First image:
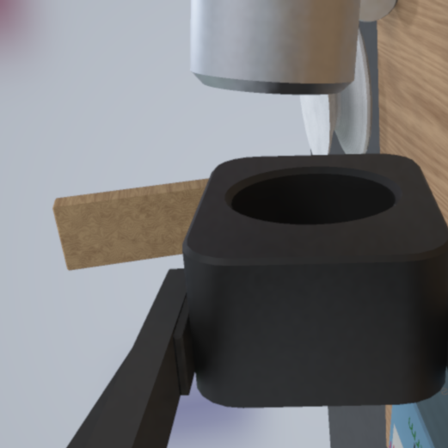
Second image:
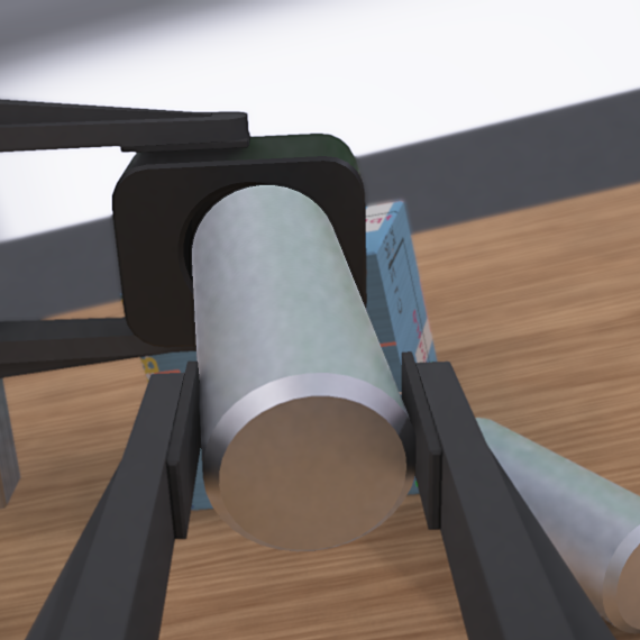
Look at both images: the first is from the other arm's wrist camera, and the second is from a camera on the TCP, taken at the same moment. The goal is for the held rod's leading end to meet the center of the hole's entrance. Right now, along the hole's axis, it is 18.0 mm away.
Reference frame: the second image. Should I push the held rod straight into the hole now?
Not yet. Swing the held rod's rear end 6.1° left and 4.3° towards the camera, pivoting on its tip. Move the held rod 0.003 m left and 0.007 m away from the camera. Then slide it straight in.
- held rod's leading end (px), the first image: [272, 86]
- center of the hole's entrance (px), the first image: [313, 192]
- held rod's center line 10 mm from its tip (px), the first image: [275, 24]
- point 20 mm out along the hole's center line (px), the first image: [310, 77]
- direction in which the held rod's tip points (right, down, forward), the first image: [-0.06, 0.95, 0.32]
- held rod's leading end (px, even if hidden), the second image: [264, 250]
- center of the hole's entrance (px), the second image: [251, 254]
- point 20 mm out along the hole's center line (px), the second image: [248, 286]
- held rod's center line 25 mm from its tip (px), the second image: [276, 308]
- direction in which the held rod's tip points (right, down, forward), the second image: [-0.09, -0.47, 0.88]
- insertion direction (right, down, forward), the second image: [0.01, -0.40, 0.92]
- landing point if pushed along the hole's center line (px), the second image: [265, 223]
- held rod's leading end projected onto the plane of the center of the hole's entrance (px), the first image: [277, 187]
